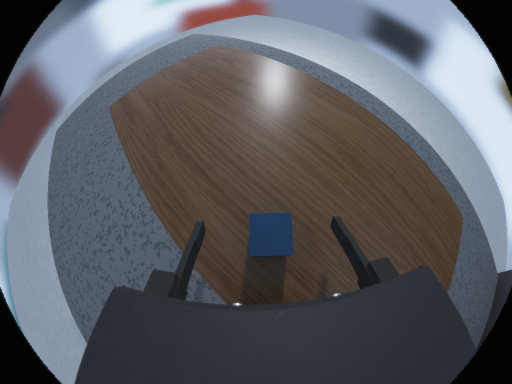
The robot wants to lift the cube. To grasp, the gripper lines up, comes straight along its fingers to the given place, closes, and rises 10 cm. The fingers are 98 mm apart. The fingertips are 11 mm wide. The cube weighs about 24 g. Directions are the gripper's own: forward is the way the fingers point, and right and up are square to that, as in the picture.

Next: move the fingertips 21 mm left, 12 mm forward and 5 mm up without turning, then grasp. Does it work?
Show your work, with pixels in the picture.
Open fingertips: (183, 212) and (302, 209)
Their height above the table: 19 mm
Way in: clear.
The fingers overlap it by 24 mm from their tips.
Width at the pads: 31 mm
Once gripped, the pads press on it head-on.
Weight: about 24 g
Center of mass: (269, 237)
The pads can hold that.
Answer: Yes

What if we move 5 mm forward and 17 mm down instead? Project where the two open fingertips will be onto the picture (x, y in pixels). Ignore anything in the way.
(210, 238) and (324, 234)

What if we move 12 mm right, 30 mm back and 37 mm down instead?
(222, 287) and (345, 277)

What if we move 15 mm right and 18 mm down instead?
(227, 243) and (341, 236)

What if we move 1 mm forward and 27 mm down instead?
(211, 249) and (323, 245)

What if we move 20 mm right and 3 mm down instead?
(231, 229) and (351, 222)

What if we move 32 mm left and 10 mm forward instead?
(173, 217) and (290, 216)

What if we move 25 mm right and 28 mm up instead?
(234, 192) and (365, 189)
